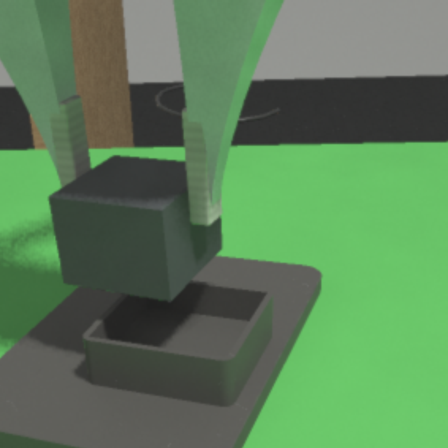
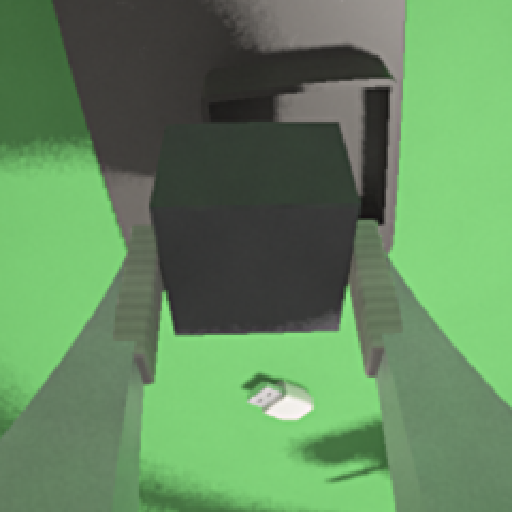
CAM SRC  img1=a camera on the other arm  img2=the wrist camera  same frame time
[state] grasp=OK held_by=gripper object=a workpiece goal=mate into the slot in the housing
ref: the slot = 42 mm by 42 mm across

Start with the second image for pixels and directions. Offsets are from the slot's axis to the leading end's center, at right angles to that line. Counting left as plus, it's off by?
12.7 mm

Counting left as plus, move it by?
-12.7 mm

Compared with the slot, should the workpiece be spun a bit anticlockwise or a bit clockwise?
anticlockwise

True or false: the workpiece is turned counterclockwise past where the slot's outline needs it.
False

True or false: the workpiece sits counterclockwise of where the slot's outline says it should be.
False.

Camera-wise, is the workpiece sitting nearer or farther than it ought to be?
nearer

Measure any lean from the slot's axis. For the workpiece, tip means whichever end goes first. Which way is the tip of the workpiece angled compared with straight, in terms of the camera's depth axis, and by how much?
Toward the camera, 2°

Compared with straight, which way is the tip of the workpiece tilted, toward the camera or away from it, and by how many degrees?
Toward the camera, 2°
